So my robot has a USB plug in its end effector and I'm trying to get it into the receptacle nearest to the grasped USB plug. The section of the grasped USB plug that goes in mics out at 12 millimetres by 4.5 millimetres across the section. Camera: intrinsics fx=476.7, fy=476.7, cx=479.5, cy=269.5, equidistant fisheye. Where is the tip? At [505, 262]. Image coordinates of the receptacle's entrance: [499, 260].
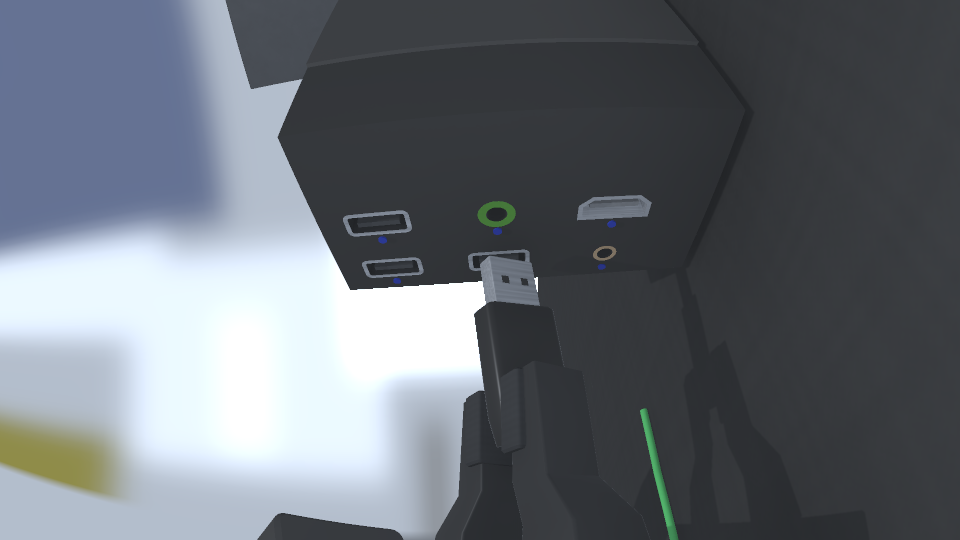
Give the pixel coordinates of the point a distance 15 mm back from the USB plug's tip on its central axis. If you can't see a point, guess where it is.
[516, 322]
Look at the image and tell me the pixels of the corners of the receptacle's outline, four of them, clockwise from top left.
[472, 255], [525, 252], [525, 264], [473, 268]
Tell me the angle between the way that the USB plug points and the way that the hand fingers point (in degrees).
11
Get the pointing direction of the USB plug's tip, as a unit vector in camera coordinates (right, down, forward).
[-0.13, -0.89, 0.44]
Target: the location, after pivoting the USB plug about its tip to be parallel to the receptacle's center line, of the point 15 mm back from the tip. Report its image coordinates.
[510, 318]
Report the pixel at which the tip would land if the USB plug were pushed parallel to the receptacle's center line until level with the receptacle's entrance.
[505, 254]
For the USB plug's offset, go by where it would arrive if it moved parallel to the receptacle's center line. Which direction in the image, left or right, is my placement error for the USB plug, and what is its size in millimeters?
Right, 1.6 mm
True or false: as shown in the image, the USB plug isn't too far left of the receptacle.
True
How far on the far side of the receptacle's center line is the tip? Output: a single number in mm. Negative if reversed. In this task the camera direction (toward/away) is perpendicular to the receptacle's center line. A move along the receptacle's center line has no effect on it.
-2.1
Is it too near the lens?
Yes
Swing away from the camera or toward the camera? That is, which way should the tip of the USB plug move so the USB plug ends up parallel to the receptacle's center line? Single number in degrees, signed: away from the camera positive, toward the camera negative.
10
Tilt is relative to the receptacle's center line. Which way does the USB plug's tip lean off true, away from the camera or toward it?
Toward
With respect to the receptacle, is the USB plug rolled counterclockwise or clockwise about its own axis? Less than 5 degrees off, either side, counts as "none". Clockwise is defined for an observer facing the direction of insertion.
Clockwise
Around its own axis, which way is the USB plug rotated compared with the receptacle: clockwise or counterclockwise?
Clockwise
